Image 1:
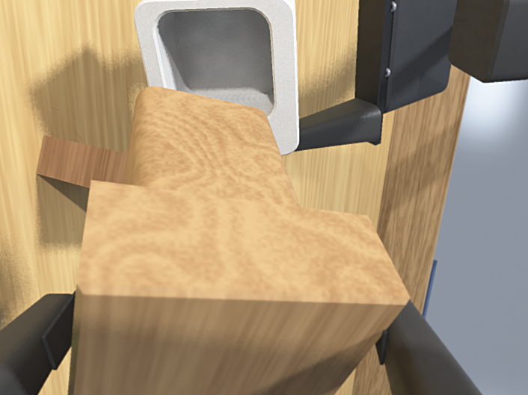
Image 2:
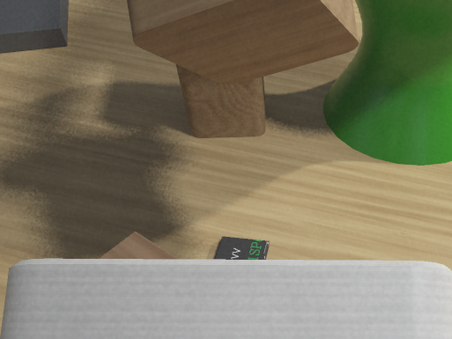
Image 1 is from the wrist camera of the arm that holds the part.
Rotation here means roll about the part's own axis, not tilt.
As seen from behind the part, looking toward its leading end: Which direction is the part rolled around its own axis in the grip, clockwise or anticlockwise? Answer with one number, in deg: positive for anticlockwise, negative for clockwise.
-21
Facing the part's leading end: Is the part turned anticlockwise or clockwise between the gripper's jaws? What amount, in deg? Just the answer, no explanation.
21 degrees anticlockwise
